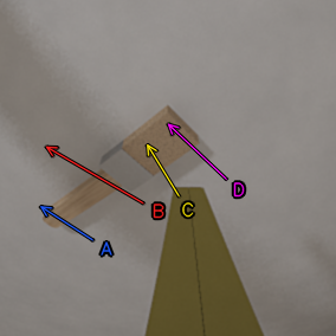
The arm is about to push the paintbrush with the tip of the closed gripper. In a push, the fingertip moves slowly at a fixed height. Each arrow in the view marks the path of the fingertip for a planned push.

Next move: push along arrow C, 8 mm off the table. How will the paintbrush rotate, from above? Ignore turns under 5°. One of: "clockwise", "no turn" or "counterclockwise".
counterclockwise
